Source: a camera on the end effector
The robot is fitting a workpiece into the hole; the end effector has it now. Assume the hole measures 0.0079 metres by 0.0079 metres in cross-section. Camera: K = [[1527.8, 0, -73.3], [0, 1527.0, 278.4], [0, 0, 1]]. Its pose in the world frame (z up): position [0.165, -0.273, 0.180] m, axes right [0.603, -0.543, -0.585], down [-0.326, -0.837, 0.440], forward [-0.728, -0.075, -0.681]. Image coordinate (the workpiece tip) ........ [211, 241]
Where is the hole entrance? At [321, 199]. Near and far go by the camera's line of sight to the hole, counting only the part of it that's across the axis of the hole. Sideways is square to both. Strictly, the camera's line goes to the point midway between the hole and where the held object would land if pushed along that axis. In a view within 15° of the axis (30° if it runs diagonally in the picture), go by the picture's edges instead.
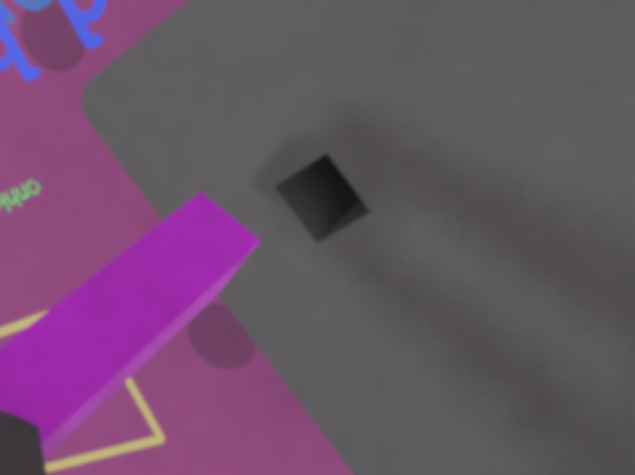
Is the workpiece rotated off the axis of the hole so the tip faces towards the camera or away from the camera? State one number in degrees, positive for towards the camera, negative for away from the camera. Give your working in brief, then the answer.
If it were straight, the workpiece would be seen about 38° from end-on
It's seen about 29° from end-on
Its rear end leans 38 - 29 = 9° towards the camera, so its tip points away from the camera
Answer: -9

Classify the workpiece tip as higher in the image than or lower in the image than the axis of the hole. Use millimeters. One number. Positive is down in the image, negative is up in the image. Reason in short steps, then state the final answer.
Tip at [211, 241], hole at [321, 199]
Gap along the axis ≈ 20.3 mm
Pushed straight in, it lands at [296, 163]
Its miss has a component of 43.6 px up in the image
Scale that way ≈ 9.21 px/mm
Offset = 43.6 / 9.21 = 4.7 mm
Answer: -4.7

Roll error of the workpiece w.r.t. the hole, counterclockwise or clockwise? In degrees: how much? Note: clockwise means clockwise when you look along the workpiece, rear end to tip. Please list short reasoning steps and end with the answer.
Across its tip, its midline runs from [181, 217] to [240, 266]
Matched to the hole, that would run from [188, 210] to [233, 272]
So it's rolled about 17° counterclockwise
Answer: counterclockwise, 17 deg

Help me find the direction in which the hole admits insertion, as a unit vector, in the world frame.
[0.00, 0.00, -1.00]

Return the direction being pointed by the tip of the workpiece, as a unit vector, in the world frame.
[-0.15, -0.05, -0.99]

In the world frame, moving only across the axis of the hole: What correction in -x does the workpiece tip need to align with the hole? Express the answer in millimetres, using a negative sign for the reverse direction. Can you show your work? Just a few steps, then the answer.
Move down in the image ≈ 4.7 mm, along [0.27, -0.96, 0.00]
Move away from the camera ≈ 0.9 mm, along [-0.96, -0.27, 0.00]
x: 4.7 × 0.27 + 0.9 × -0.96 = 0.4 mm
Answer: -0.4

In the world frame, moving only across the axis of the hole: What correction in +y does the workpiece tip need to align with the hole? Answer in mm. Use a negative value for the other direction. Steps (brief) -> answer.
Move down in the image ≈ 4.7 mm, along [0.27, -0.96, 0.00]
Move away from the camera ≈ 0.9 mm, along [-0.96, -0.27, 0.00]
y: 4.7 × -0.96 + 0.9 × -0.27 = -4.8 mm
Answer: -4.8

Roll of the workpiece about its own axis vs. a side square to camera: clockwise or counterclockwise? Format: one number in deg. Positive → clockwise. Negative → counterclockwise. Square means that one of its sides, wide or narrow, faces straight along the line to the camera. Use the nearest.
-10

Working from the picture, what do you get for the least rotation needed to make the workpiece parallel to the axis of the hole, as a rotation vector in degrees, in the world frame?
[3, -9, 0]
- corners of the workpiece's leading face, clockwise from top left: [202, 190], [262, 239], [220, 292], [162, 244]
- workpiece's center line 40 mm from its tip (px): [24, 402]
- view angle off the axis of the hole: 34 deg
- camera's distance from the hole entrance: 17.3 cm
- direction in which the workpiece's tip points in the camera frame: [0.52, -0.34, 0.79]
